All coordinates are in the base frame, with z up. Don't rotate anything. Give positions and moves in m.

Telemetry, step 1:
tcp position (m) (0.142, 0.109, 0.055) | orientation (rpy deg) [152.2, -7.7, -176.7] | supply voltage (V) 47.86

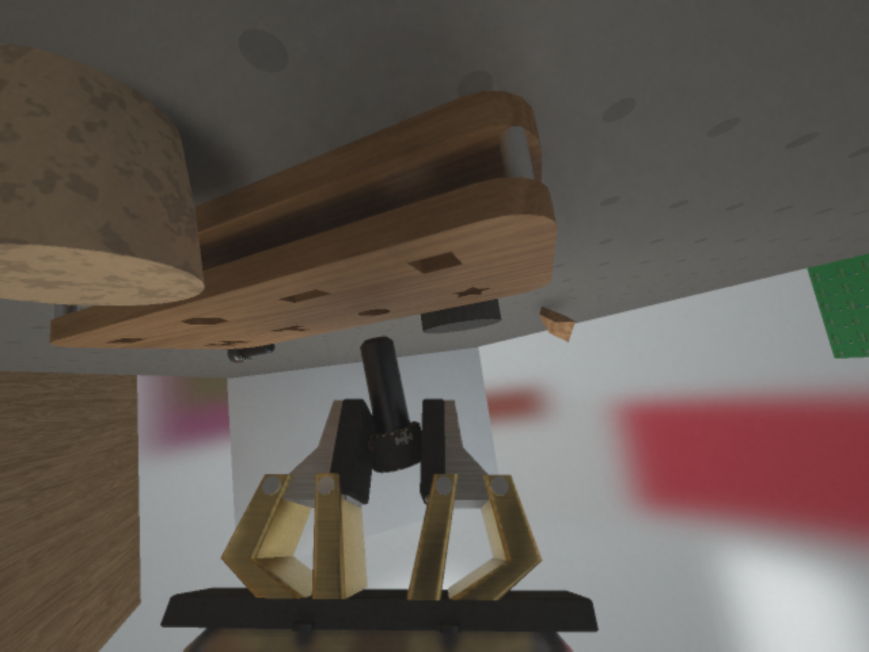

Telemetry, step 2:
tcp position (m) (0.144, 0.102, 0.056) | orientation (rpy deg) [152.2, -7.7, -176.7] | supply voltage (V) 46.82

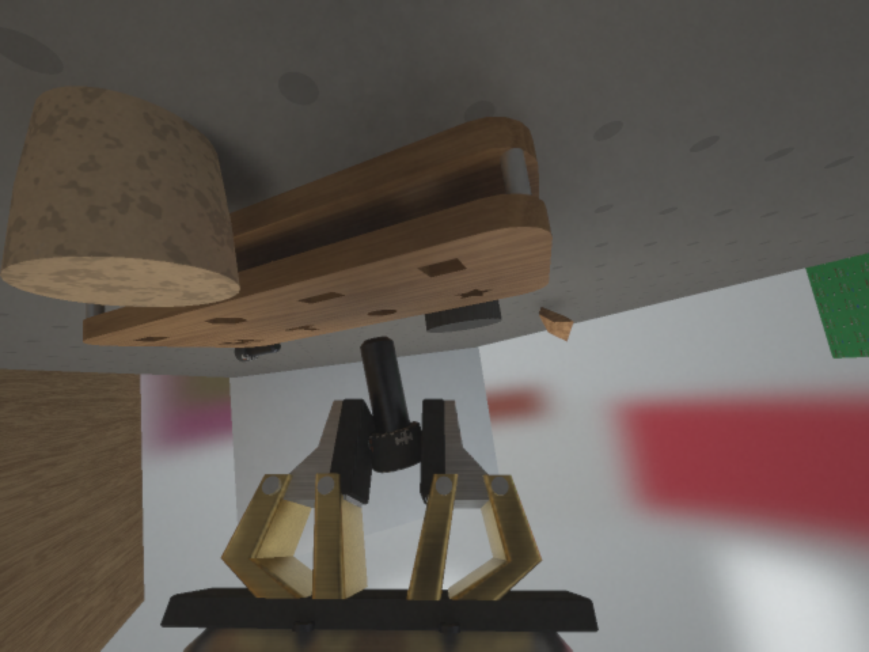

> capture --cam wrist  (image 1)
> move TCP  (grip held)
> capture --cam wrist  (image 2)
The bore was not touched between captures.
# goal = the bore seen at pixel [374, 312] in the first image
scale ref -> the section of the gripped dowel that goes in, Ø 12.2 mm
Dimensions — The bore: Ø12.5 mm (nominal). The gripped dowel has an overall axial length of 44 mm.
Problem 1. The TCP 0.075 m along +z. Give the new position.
(0.144, 0.102, 0.131)

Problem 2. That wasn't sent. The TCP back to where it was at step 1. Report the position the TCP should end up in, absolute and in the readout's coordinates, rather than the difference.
(0.142, 0.109, 0.055)
